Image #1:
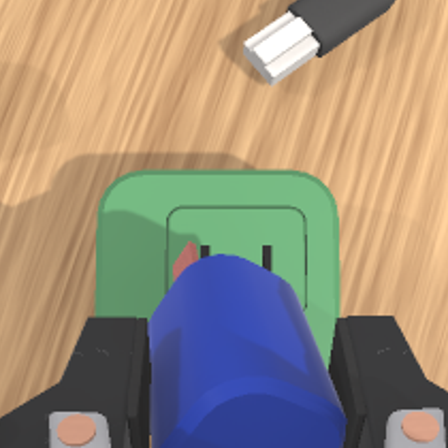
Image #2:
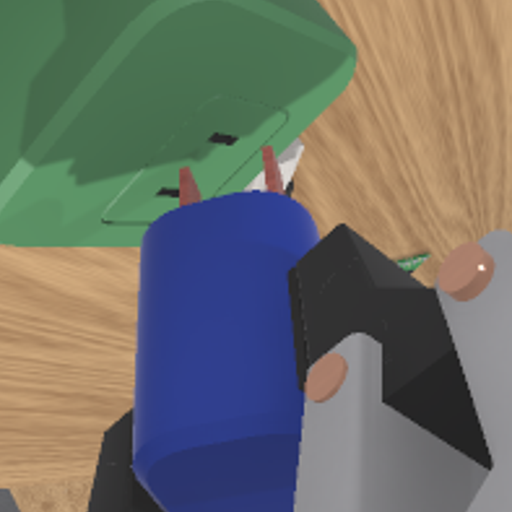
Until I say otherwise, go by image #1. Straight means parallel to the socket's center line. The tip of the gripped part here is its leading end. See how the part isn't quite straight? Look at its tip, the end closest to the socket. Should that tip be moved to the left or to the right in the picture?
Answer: Right

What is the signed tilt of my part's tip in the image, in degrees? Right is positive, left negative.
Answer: -6°

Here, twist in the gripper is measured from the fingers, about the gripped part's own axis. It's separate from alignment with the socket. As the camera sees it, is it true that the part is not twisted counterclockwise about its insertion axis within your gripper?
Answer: Yes

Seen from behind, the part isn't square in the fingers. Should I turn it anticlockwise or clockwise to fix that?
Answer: anticlockwise

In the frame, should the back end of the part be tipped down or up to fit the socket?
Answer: up

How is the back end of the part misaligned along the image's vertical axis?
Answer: Tilted down

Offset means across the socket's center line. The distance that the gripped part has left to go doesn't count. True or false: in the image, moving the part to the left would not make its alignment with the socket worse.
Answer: False

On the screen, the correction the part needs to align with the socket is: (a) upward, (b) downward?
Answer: (a) upward

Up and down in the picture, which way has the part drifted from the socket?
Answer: Down

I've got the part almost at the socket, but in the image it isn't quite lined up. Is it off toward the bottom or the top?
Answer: bottom

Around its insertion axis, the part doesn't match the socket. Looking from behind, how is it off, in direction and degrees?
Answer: Clockwise by 30°

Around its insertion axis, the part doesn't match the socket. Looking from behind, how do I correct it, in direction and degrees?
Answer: Counter-clockwise by 30°

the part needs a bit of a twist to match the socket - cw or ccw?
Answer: ccw
